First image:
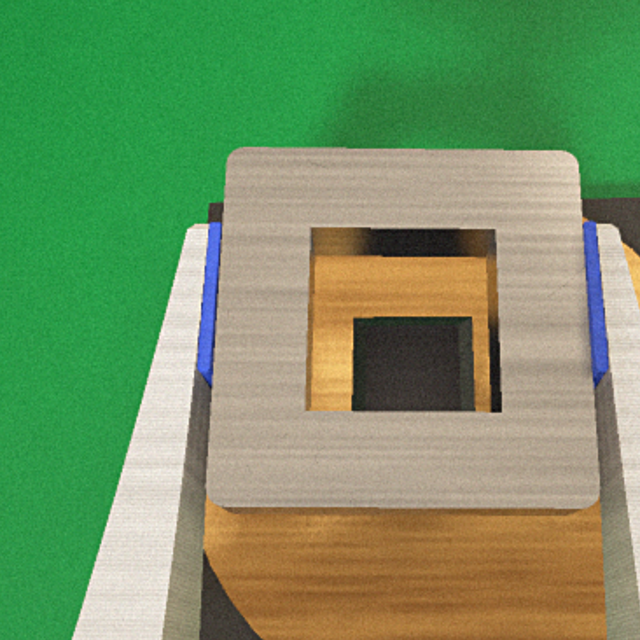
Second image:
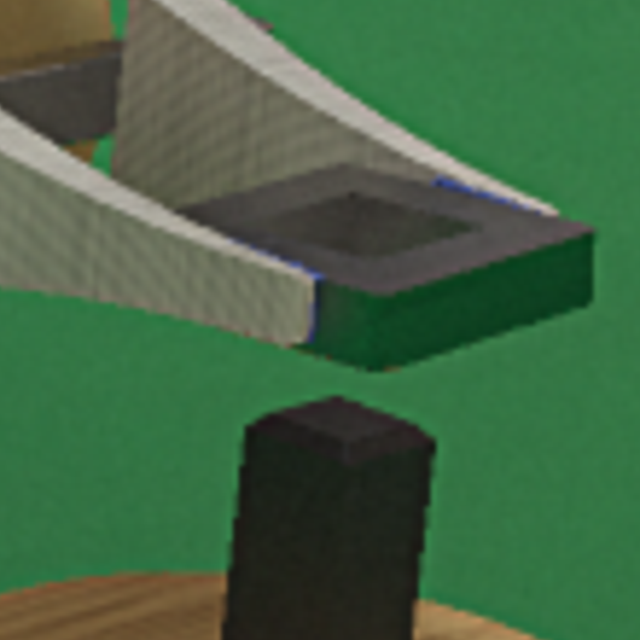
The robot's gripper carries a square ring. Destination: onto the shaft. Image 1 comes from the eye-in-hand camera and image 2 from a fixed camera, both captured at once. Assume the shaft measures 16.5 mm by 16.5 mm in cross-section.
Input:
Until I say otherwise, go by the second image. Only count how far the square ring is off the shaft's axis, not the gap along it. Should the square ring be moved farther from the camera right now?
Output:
No

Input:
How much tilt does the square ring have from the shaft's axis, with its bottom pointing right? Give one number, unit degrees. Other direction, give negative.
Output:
4

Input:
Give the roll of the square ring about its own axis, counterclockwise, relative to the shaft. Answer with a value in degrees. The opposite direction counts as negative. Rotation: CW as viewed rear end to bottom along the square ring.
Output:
0

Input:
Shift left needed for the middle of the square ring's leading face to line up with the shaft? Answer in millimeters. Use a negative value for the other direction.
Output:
1
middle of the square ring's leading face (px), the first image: [400, 339]
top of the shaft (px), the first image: [412, 369]
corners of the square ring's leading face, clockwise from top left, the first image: [238, 181], [562, 184], [582, 516], [218, 514]
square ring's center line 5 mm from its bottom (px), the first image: [402, 327]
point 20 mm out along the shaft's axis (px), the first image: [411, 319]
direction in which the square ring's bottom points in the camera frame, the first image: [-0.02, 0.32, 0.95]
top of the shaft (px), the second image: [342, 417]
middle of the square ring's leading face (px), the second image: [360, 302]
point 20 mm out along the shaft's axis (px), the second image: [361, 256]
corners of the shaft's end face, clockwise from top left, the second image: [269, 412], [337, 394], [415, 423], [348, 441]
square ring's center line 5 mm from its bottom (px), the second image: [361, 261]
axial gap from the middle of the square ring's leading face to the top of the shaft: 14 mm
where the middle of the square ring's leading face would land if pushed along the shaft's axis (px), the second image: [347, 414]
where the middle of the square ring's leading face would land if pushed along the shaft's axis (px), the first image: [403, 372]
